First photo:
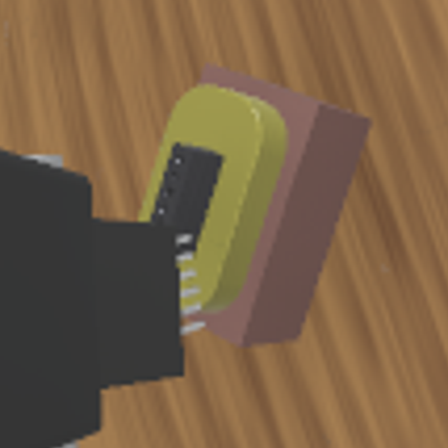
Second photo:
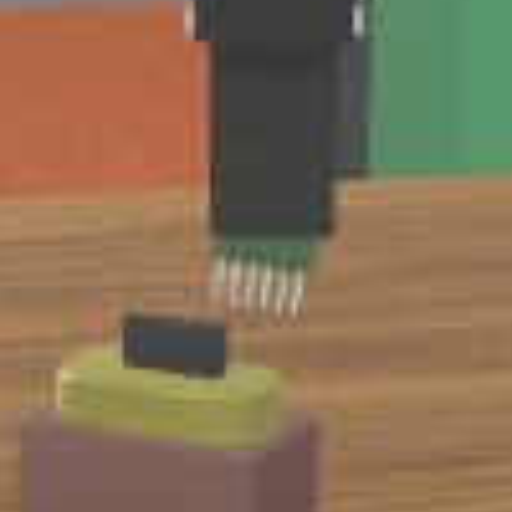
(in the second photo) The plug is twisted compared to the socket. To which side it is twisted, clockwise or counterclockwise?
Counterclockwise
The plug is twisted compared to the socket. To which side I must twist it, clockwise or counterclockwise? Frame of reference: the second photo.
Clockwise
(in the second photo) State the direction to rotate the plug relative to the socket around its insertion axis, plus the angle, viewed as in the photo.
clockwise, 25°
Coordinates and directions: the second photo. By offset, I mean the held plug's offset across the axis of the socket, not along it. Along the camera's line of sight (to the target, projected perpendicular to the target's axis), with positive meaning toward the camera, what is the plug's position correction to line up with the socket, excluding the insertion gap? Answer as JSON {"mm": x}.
{"mm": 5}
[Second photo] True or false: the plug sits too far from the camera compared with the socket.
True
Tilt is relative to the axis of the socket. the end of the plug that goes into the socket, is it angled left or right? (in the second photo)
left
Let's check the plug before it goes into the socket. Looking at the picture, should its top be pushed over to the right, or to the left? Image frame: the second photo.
Left
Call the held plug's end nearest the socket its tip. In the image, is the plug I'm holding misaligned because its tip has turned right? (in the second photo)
No
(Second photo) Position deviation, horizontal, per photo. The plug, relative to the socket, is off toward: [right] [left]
Right
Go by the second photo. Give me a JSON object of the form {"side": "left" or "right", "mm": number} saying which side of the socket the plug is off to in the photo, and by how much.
{"side": "right", "mm": 13}
